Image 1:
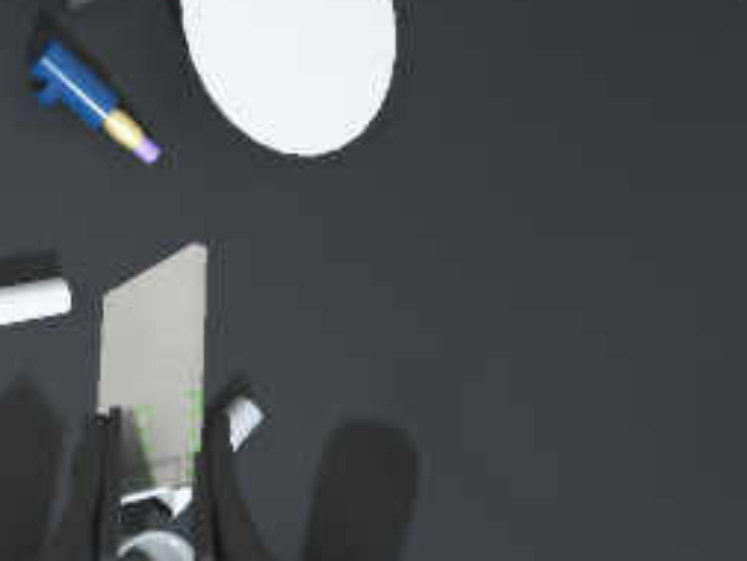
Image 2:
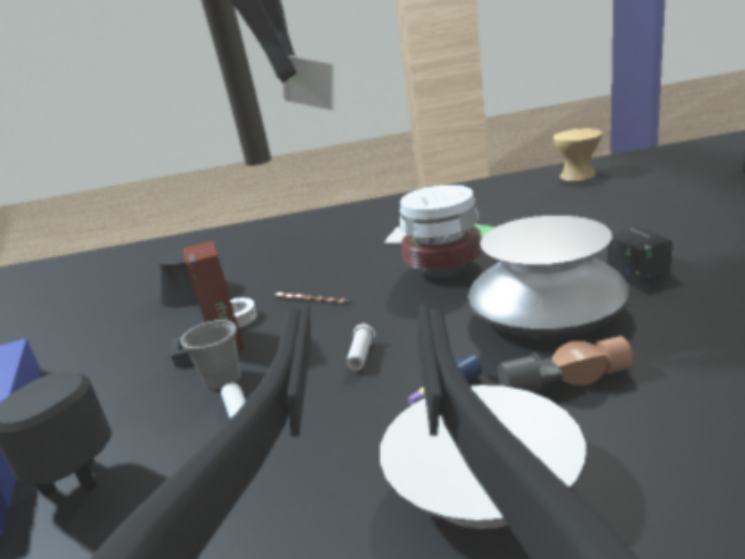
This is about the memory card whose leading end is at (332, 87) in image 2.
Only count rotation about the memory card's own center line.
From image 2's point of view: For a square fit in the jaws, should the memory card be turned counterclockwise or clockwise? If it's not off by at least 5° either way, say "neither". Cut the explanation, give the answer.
clockwise
